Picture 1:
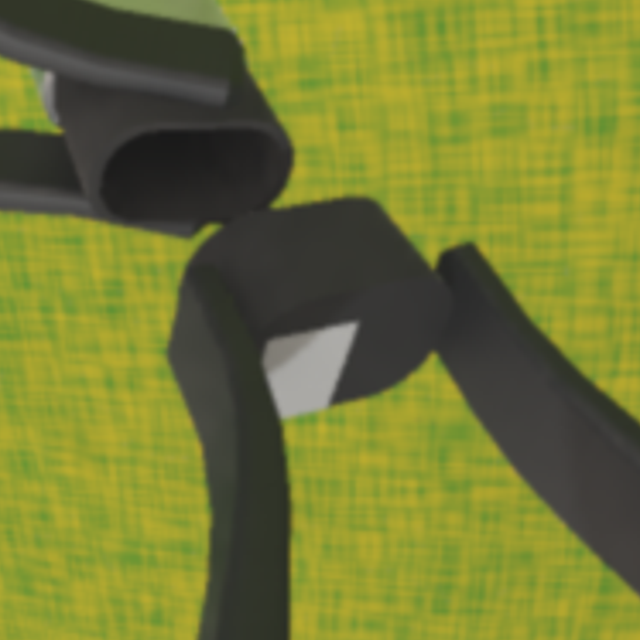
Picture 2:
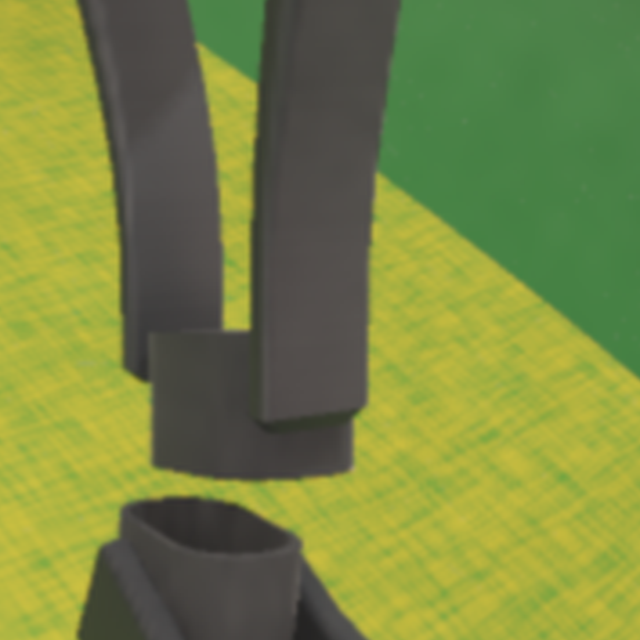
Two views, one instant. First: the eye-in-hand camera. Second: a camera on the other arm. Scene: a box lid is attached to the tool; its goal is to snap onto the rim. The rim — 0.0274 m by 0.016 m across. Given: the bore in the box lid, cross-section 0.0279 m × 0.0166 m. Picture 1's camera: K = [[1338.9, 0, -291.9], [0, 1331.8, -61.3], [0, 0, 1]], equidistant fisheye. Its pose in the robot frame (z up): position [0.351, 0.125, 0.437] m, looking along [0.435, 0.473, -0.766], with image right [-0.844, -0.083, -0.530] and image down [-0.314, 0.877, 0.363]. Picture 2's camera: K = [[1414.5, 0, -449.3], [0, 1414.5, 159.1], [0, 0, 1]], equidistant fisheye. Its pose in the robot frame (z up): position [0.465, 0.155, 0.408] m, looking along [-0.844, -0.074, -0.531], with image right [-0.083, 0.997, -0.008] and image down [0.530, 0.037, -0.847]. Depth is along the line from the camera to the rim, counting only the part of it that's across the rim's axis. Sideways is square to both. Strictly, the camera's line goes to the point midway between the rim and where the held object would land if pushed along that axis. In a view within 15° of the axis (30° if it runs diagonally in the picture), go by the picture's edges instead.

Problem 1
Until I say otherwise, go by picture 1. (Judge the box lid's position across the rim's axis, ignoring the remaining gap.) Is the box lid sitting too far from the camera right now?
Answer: Yes
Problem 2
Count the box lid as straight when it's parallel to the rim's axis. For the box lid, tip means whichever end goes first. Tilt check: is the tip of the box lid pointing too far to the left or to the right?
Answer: left
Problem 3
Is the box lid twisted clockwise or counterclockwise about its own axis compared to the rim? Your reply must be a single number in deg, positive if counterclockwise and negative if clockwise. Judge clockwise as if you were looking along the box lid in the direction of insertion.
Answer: 1
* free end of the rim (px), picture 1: x=193, y=175
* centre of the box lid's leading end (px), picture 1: x=285, y=263
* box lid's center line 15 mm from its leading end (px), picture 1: x=337, y=337
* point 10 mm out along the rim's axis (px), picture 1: x=216, y=225
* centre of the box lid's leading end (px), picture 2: x=248, y=468
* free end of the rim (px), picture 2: x=208, y=524
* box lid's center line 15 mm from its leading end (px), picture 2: x=248, y=349
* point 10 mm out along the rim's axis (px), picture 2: x=215, y=438
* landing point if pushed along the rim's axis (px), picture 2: x=247, y=485
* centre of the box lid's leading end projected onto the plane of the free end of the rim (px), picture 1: x=280, y=252
